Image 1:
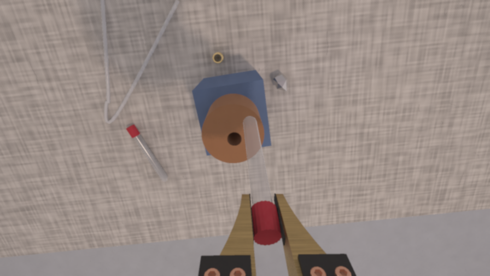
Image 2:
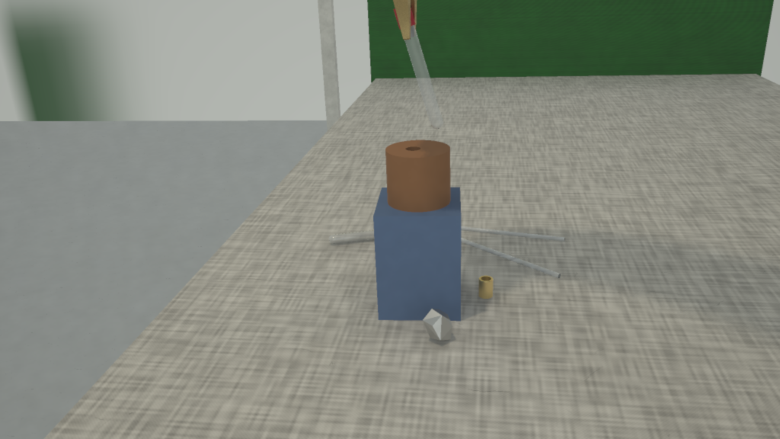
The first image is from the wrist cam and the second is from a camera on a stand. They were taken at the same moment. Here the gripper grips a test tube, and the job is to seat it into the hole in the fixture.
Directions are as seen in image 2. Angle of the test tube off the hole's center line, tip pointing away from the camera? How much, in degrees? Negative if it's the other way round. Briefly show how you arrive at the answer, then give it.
If it were straight, the test tube would be seen about 76° from end-on
It's seen about 77° from end-on
Its tail end leans 77 - 76 = 1° away from the camera, so its tip points toward the camera
Answer: -1
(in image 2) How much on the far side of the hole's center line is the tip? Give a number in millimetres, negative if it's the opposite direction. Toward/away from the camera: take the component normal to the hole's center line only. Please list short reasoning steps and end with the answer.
Image 2: tip at (438, 128), hole at (413, 148)
Image 1: tip at (249, 119), hole at (234, 139)
Let g be the gap along the axis, d the offset away from image 2's camera, and s the offset to the right in image 2
s ≈ 20.5 mm
In image 2 it looks 15.0 mm out along the axis: 0.96 g + 0.27 d - 0.01 s = 15.0
In image 1 it looks 10.8 mm across the axis (right is positive): -0.98 d - 0.22 s = 10.8
Solving: g = 20.2 mm, d = -15.6 mm
Answer: -15.6
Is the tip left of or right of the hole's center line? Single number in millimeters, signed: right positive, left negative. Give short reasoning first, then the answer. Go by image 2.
Tip at (438, 128), hole at (413, 148)
Gap along the axis ≈ 20.1 mm
Pushed straight in, it lands at (438, 153)
Its miss has a component of 25.6 px right
Scale that way ≈ 1.25 px/mm
Offset = 25.6 / 1.25 = 20.5 mm
Answer: +20.5
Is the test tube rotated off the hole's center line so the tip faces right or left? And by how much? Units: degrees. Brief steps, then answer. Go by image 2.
Tip at (438, 128)
50 mm back along its center line: (419, 66)
If it were straight, that would be at (437, 63)
The difference has a component of 18.3 px left
At about 1.33 px/mm, that's 18.3 / 1.33 = 13.8 mm
Its tail end leans asin(13.8 / 50) = 16° that way, so its tip points right
Answer: Right, 16°
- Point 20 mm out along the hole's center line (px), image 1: (234, 148)
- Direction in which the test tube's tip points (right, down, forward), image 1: [-0.07, -0.60, 0.80]
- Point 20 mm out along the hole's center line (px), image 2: (412, 124)
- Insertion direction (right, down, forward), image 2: [0.04, 0.93, 0.37]
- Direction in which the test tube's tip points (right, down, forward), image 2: [0.31, 0.89, 0.33]
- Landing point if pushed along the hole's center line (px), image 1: (248, 112)
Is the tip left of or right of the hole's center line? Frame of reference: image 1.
Right
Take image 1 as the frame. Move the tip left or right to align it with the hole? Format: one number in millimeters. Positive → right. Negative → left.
-12.7
